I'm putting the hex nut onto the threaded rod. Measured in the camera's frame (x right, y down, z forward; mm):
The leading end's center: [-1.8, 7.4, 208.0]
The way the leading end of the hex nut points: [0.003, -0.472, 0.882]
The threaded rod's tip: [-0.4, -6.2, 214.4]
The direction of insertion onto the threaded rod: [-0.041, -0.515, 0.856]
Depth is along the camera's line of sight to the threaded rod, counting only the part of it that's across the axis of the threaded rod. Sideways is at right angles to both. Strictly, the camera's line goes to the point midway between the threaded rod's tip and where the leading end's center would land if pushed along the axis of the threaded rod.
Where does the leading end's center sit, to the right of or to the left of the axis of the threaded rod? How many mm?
left, 2 mm
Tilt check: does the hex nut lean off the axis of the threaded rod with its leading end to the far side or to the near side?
far side
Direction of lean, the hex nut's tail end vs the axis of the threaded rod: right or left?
left
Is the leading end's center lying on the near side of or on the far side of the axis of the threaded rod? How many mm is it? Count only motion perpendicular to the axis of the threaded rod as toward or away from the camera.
far side, 8 mm
